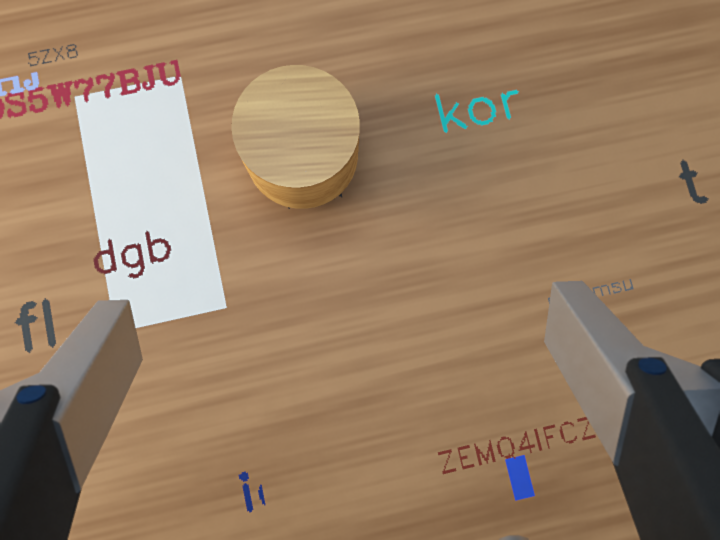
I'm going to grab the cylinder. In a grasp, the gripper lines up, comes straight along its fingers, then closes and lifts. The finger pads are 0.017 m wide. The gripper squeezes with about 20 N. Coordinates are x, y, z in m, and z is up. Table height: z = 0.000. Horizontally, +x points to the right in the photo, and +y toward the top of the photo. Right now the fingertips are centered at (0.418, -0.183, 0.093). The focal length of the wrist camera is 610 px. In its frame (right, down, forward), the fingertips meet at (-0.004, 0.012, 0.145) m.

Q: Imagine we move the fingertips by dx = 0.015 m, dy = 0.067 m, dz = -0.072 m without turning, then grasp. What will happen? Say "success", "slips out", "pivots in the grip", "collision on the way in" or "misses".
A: collision on the way in

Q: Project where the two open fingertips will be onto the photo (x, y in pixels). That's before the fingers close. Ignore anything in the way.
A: (253, 156) and (517, 147)

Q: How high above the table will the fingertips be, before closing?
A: 0.021 m
